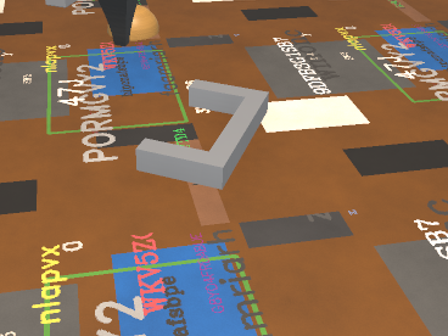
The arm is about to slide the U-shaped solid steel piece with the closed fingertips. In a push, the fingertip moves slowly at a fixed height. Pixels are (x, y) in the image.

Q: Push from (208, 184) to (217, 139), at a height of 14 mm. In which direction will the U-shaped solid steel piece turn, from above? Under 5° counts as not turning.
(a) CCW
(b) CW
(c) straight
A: c
